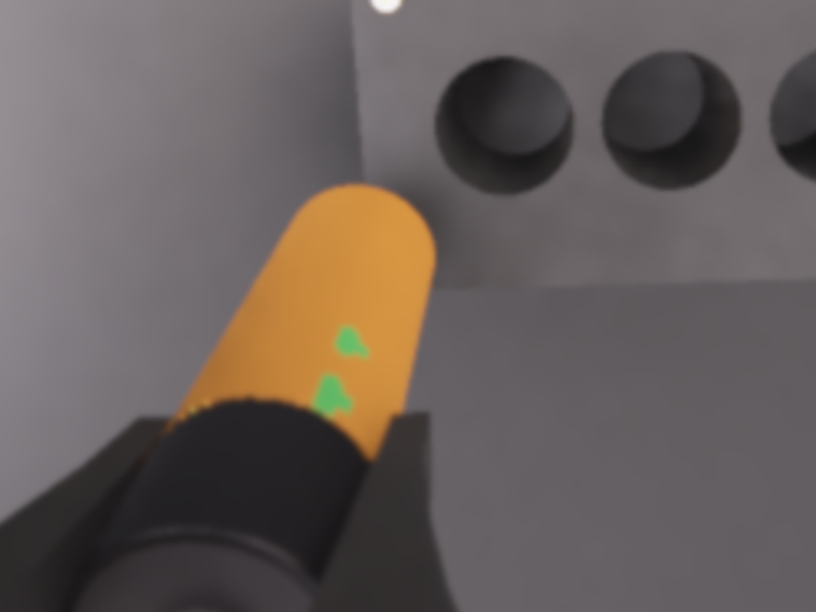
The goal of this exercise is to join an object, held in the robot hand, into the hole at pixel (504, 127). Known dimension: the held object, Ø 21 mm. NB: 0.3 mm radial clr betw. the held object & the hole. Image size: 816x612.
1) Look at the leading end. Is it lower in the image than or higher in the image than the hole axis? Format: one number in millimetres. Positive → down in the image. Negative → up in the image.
16.2
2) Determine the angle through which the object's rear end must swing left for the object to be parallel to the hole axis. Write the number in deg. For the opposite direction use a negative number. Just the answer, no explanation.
1.4
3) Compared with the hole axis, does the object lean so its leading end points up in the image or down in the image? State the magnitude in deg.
up, 8.8°
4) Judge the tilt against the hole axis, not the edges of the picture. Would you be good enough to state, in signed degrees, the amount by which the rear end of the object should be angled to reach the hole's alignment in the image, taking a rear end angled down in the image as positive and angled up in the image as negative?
-8.8°
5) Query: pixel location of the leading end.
(360, 253)
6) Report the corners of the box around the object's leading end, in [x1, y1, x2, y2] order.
[286, 185, 434, 318]
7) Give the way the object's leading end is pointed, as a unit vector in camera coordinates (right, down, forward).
[-0.01, -0.36, 0.93]
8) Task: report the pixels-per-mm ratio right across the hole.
6.5
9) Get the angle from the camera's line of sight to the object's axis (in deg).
26.2°
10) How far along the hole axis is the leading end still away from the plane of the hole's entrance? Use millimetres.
Unclear from nearly end-on: about 10 to 25 mm. A side view would settle it.
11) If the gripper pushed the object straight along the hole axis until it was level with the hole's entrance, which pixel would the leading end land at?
(378, 229)
